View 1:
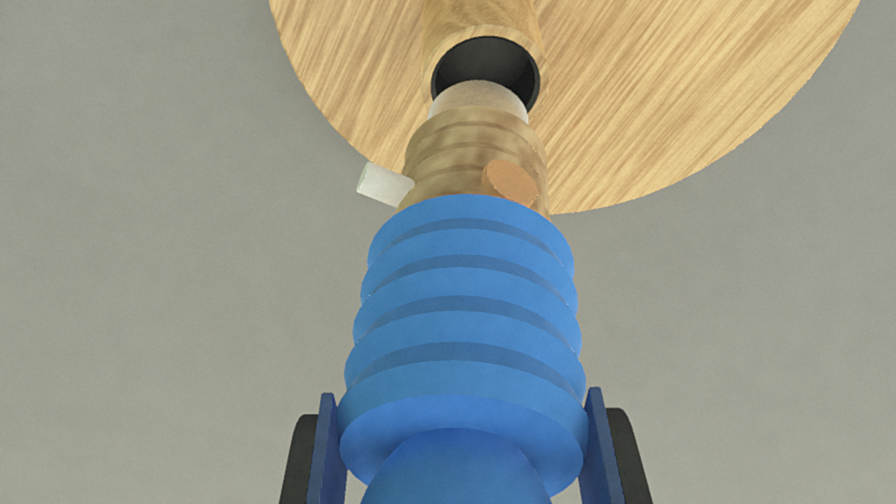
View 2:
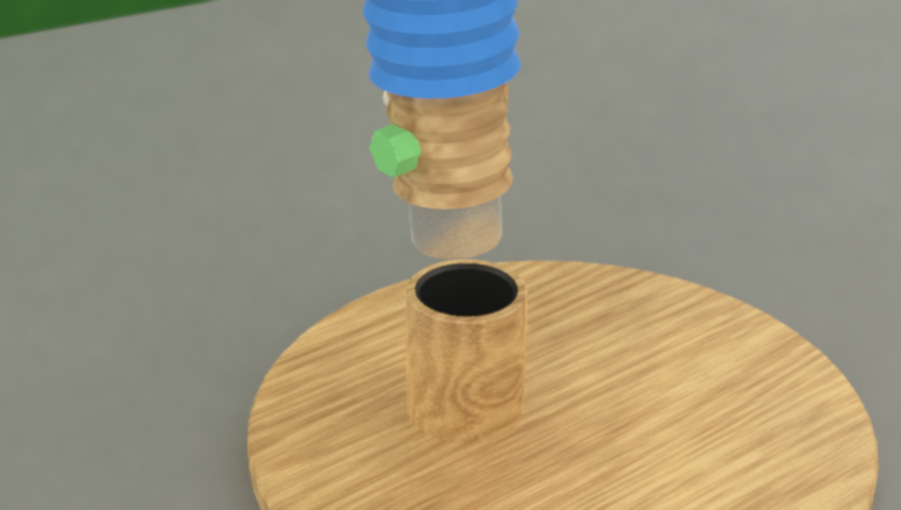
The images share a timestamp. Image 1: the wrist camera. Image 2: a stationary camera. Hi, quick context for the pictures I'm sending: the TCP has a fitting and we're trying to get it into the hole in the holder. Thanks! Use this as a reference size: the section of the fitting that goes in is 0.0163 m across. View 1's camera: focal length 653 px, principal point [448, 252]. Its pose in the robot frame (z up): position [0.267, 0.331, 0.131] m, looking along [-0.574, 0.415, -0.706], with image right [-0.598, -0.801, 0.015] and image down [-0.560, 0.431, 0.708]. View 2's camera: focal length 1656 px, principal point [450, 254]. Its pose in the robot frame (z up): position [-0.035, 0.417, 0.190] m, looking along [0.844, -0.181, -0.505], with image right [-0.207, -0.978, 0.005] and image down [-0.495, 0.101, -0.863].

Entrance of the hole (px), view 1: [485, 87]
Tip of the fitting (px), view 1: [477, 123]
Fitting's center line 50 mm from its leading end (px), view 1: [463, 390]
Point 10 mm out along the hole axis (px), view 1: [488, 120]
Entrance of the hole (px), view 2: [466, 289]
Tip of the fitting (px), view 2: [457, 238]
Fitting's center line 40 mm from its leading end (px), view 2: [441, 28]
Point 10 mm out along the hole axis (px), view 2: [467, 241]
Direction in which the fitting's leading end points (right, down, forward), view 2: [0.07, 0.87, 0.48]
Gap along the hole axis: 10 mm
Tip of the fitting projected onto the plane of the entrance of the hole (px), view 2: [456, 287]
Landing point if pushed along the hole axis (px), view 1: [474, 88]
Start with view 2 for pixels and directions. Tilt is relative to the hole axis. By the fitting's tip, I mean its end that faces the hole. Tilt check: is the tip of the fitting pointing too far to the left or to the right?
right
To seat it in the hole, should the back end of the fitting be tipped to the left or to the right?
right
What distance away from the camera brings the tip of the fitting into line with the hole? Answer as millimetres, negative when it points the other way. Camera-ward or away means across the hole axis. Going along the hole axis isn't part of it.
0
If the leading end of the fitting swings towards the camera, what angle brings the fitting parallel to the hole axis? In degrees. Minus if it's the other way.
-2
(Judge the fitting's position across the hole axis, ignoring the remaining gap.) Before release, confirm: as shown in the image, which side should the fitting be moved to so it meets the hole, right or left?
Right
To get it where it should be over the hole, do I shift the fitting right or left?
right
